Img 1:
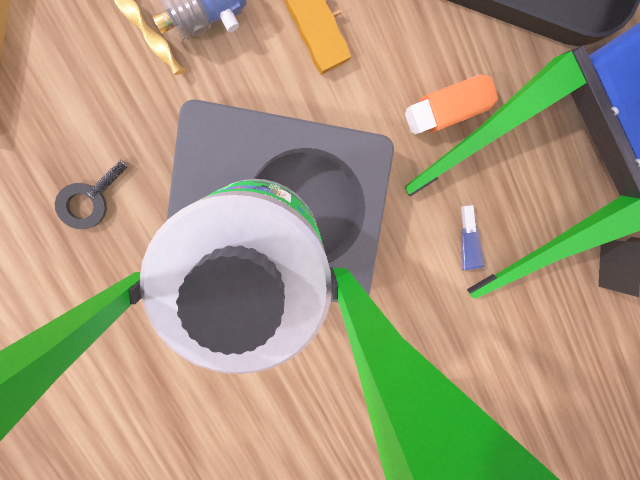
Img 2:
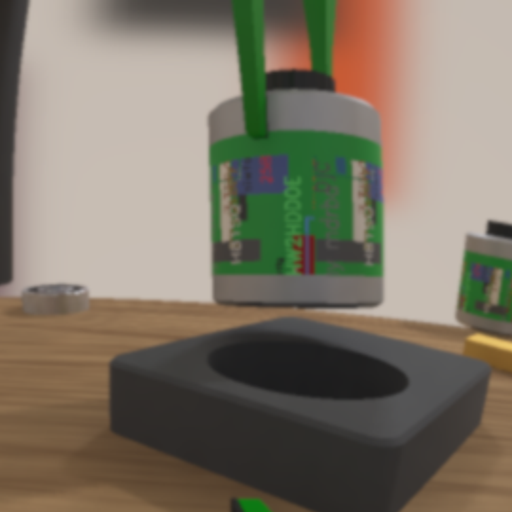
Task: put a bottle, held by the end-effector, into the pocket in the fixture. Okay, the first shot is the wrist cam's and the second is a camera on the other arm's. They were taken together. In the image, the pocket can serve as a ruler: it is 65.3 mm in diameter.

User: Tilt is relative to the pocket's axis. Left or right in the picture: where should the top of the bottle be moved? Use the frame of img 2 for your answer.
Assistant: Right
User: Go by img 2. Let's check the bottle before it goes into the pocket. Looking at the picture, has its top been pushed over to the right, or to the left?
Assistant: Left
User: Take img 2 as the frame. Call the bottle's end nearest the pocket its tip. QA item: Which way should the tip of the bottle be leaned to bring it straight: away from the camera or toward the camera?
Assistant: The tip should be leaned 6.2° away from the camera.
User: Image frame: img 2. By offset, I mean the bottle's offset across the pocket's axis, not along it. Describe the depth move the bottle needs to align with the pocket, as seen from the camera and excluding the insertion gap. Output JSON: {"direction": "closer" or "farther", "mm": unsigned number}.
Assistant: {"direction": "closer", "mm": 30.1}
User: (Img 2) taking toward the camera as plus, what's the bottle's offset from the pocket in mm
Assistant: -30.1 mm
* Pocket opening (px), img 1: [306, 208]
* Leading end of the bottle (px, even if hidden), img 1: [257, 240]
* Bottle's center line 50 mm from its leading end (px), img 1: [244, 271]
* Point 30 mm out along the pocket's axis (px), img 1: [313, 210]
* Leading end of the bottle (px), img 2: [297, 303]
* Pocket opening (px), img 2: [308, 365]
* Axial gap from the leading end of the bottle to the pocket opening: 14.6 mm
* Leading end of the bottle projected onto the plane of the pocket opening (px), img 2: [294, 342]
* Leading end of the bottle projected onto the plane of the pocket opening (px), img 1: [258, 237]
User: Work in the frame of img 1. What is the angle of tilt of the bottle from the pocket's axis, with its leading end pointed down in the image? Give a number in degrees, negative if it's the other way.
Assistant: -7.0
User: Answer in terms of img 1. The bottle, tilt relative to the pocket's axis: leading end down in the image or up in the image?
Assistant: Up
